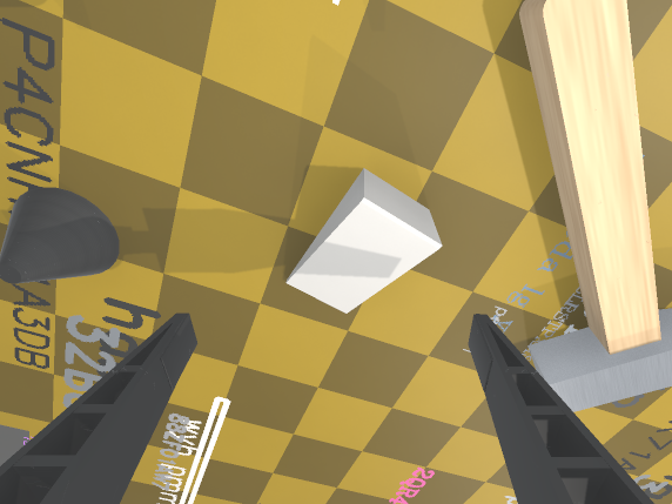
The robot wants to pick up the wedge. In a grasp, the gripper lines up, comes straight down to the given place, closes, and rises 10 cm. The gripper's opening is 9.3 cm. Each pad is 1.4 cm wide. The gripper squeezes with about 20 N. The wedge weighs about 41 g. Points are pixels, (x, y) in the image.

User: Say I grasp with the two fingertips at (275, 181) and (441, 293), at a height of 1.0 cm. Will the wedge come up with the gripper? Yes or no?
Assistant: Yes
